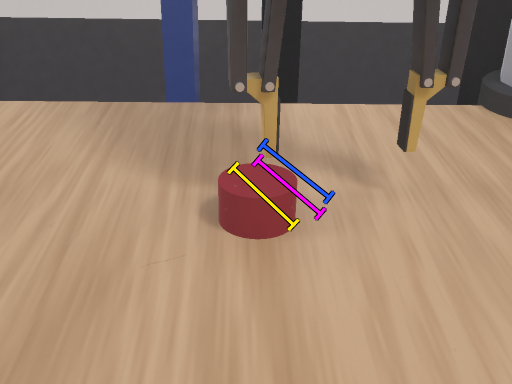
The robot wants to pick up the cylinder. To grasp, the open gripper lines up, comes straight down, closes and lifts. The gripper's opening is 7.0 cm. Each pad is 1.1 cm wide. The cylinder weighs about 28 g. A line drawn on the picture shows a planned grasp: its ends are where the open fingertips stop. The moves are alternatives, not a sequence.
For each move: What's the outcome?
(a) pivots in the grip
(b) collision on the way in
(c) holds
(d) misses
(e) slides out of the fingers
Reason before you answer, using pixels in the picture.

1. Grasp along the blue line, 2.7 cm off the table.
Open fingertips: (262, 144) and (329, 197)
Way in: clear.
Between the pads: nothing. They close 0.4 cm short of it.
Answer: d

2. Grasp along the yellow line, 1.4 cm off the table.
Open fingertips: (233, 167) and (293, 224)
Way in: clear.
The fingers overlap it by 0.9 cm from their tips.
Width at the pads: 4.0 cm
Once gripped, the pads press on it head-on.
Weight: about 28 g
Center of mass: (257, 199), 0.2 cm horizontally from the middle of where it's gripped
The pads can hold that.
Answer: c
